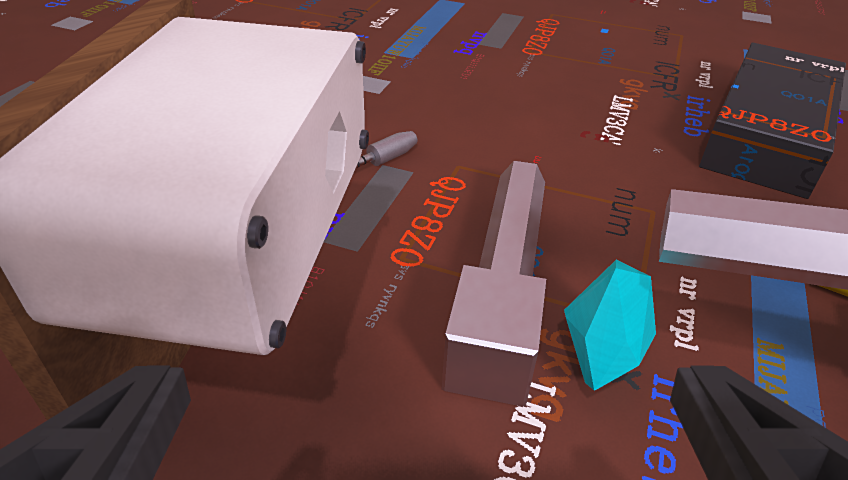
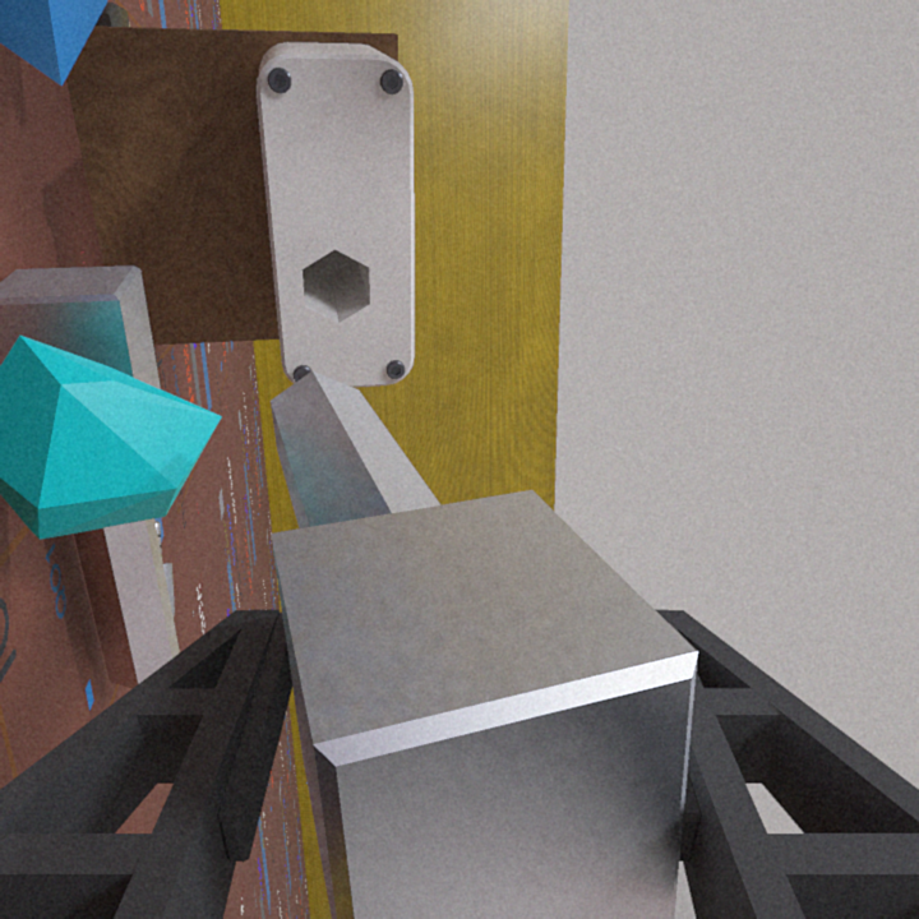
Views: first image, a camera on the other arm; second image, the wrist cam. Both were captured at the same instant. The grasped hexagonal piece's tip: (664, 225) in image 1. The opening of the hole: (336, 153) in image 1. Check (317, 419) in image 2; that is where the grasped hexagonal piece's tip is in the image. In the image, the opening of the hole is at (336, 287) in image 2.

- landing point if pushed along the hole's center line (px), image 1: (336, 187)
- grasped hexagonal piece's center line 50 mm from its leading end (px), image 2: (377, 545)
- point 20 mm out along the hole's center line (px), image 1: (417, 161)

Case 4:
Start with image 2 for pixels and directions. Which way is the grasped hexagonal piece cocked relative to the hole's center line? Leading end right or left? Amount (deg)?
left, 7°

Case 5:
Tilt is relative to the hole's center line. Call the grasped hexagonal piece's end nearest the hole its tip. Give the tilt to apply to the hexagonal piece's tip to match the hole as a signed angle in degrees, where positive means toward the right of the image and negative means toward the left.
+7°
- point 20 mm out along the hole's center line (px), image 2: (342, 313)

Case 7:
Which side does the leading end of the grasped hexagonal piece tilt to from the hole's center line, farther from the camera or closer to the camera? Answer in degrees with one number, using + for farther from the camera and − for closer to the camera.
+9

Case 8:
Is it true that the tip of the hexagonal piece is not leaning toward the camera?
Yes
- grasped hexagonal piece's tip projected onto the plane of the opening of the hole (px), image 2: (303, 278)
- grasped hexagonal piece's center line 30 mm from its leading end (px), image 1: (806, 244)

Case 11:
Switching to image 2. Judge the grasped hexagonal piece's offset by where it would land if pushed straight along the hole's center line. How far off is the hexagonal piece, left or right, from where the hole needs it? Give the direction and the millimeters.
8.2 mm left

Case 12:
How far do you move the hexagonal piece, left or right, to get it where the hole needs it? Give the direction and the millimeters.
8.2 mm right

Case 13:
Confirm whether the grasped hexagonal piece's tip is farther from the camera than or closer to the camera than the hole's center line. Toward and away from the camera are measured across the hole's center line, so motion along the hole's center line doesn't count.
closer

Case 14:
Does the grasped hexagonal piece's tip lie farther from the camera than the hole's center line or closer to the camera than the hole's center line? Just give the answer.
closer

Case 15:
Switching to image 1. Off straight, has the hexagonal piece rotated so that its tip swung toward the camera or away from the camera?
Away from the camera
